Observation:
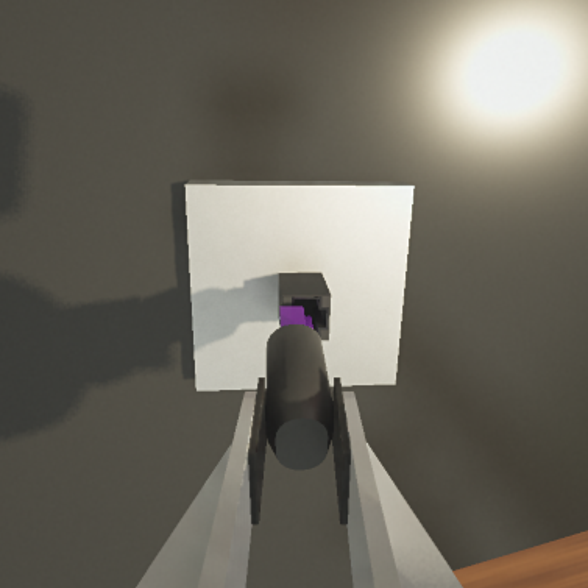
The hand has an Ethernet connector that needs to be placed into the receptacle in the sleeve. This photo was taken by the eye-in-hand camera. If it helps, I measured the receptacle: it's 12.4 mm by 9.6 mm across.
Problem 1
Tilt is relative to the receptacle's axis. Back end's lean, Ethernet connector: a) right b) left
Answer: b

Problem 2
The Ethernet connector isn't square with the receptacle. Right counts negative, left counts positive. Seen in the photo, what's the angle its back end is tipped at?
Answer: 3.0°

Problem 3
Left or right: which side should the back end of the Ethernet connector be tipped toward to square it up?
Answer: Right

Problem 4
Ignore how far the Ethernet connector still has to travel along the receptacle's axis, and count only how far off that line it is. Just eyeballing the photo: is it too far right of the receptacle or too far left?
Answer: It's too far left.

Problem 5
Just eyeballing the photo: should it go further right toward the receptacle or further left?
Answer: It should go further right.

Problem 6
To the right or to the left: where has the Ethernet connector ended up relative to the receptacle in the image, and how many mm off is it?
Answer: To the left, 4.4 mm

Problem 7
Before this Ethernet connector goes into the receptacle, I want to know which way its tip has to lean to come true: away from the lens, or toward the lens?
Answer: Away from the lens

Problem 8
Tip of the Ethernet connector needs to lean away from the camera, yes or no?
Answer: Yes
